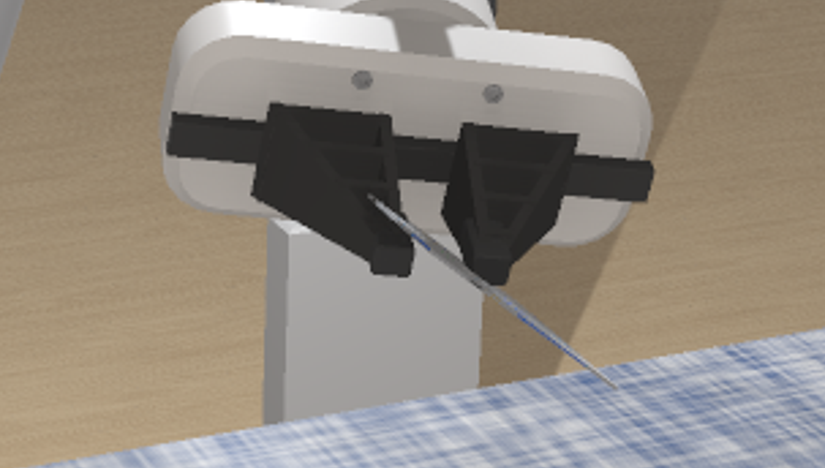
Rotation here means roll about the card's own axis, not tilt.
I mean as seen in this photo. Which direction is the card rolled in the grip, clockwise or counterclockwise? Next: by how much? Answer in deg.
clockwise, 30.2°
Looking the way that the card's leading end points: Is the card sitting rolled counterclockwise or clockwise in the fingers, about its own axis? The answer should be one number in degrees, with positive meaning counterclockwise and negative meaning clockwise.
30.2
